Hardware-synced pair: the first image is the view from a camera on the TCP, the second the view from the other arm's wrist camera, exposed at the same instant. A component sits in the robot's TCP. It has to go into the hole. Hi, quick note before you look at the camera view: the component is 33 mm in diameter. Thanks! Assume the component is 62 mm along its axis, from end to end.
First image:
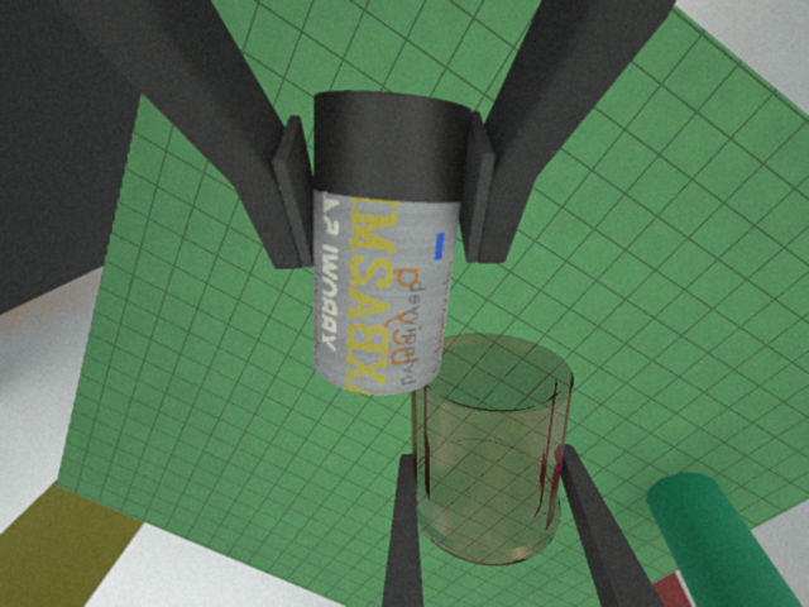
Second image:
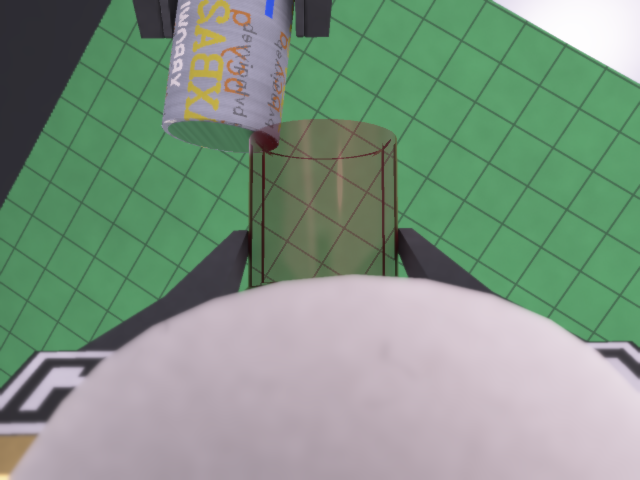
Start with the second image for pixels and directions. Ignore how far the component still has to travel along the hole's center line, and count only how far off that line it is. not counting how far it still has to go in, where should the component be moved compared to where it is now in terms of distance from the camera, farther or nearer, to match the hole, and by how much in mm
nearer, 4.8 mm

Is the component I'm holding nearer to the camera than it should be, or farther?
It's farther than it should be.

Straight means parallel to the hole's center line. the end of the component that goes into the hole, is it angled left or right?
left
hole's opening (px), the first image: (488, 365)
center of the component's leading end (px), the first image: (377, 360)
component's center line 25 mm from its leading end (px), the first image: (383, 269)
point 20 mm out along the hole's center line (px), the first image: (492, 293)
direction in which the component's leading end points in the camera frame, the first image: [-0.08, 0.94, 0.34]
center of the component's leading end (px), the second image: (221, 138)
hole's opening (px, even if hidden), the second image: (323, 142)
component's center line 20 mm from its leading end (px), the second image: (229, 71)
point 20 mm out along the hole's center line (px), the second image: (322, 73)
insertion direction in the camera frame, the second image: [0.00, 1.00, -0.07]
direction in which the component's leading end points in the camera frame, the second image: [-0.10, 0.99, -0.07]
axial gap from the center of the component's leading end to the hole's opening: 0.0017 m
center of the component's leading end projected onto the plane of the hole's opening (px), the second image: (221, 144)
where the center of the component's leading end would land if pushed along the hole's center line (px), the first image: (377, 366)
